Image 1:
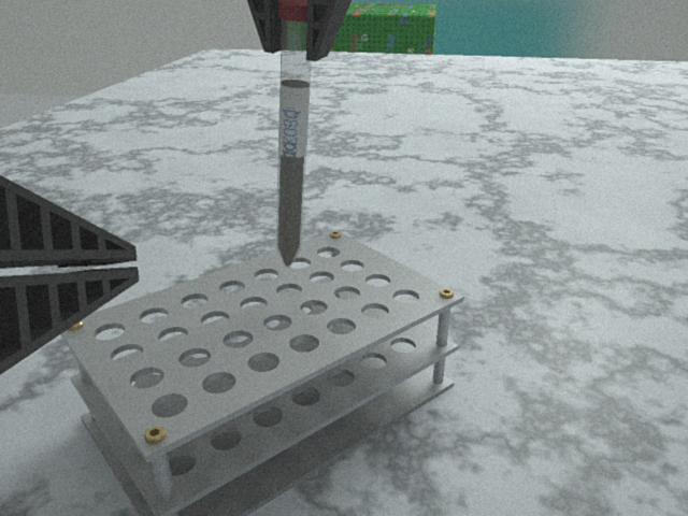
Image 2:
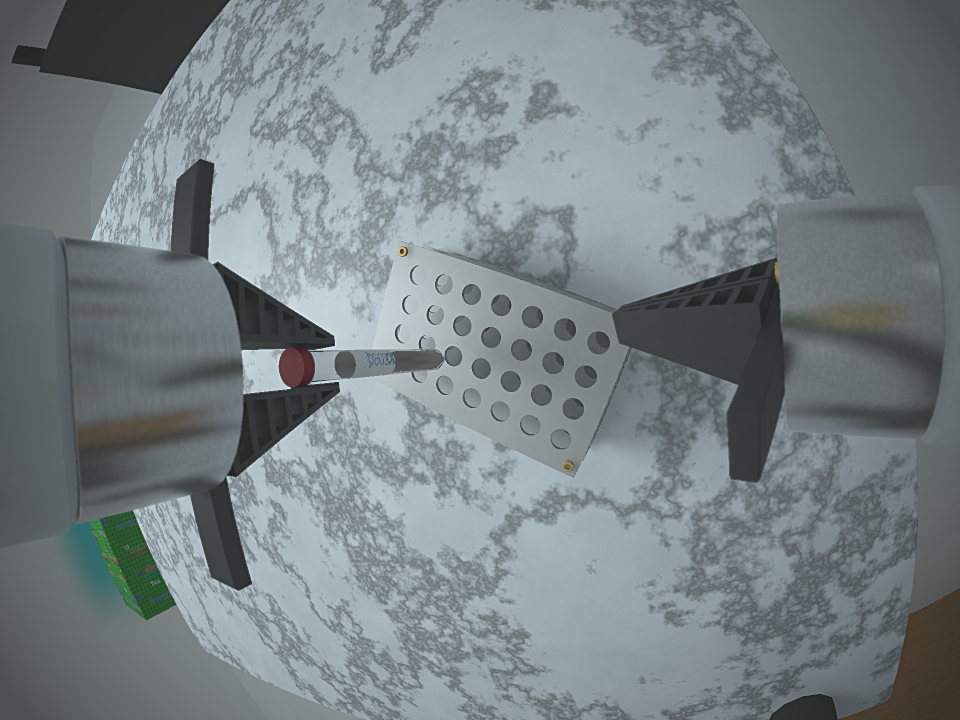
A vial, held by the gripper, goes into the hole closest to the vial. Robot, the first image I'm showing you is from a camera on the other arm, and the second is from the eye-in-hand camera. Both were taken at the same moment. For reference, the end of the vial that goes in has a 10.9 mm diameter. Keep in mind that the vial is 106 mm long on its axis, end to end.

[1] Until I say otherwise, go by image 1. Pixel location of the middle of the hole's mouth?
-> [289, 289]

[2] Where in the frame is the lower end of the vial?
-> [287, 266]

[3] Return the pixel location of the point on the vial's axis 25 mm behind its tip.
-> [289, 215]

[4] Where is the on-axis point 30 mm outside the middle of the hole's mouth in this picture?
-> [286, 228]

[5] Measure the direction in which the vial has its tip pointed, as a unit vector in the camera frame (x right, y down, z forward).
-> [-0.09, 0.84, 0.53]

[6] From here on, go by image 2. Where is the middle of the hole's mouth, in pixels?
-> [453, 356]

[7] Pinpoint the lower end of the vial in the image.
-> [442, 359]

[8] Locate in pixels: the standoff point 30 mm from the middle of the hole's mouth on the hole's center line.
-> [424, 364]

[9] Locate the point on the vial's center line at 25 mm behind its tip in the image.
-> [418, 360]

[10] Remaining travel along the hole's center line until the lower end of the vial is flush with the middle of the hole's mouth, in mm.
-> 12.1 mm

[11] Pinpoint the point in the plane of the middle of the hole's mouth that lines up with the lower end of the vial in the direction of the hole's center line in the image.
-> [453, 356]

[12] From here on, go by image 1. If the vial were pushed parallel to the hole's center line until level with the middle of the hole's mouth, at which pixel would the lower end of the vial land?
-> [288, 290]

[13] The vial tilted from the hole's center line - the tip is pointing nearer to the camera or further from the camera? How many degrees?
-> 5.2° further

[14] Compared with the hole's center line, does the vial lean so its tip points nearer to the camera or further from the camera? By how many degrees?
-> 5.2° further

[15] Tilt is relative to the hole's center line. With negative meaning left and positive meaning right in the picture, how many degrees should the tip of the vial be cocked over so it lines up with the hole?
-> 4.1°

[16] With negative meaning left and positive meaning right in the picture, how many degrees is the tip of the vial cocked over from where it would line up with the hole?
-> -4.1°

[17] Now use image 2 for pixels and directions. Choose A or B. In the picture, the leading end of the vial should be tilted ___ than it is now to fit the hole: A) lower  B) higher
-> B

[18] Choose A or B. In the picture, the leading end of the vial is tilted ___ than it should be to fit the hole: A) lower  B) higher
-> A
